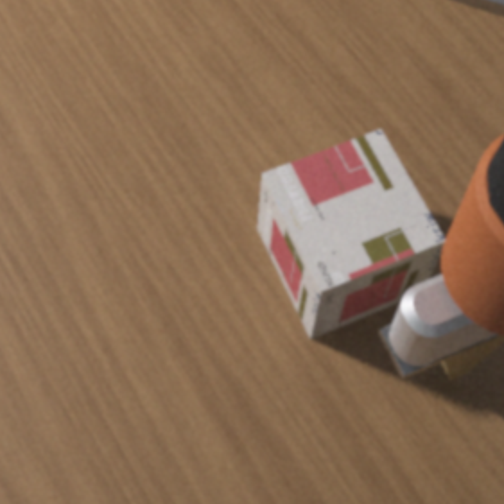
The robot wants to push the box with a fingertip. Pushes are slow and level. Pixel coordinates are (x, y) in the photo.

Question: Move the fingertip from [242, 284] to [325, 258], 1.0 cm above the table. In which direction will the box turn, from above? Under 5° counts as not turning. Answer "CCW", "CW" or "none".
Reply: none
